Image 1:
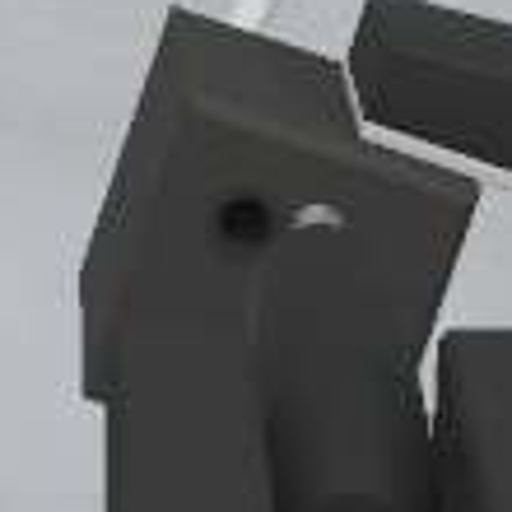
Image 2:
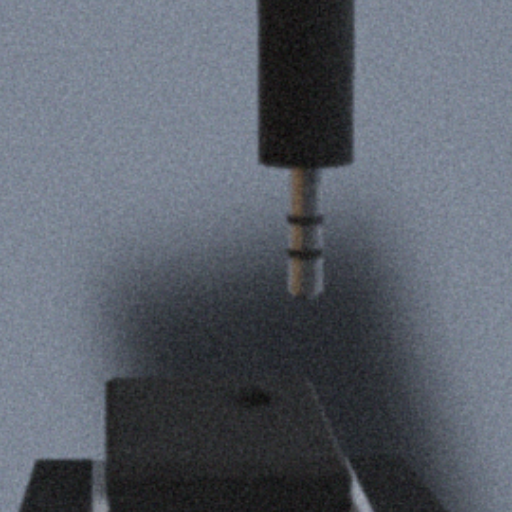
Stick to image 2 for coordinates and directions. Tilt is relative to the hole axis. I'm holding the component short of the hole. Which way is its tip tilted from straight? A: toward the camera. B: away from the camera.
A
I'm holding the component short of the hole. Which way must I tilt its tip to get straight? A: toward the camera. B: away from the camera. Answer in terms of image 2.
B
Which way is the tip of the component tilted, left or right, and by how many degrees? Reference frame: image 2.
Right, 1.9 degrees
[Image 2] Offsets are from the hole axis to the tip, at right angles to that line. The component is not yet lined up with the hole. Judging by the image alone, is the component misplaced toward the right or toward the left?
Toward the right
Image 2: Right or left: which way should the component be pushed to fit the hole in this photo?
It should be pushed to the left.
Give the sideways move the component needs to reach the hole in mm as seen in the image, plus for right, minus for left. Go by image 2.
-5 mm
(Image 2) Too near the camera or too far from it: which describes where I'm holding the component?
Too near the camera.
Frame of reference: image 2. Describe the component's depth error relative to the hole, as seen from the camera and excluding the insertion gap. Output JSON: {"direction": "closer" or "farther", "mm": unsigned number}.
{"direction": "closer", "mm": 2}
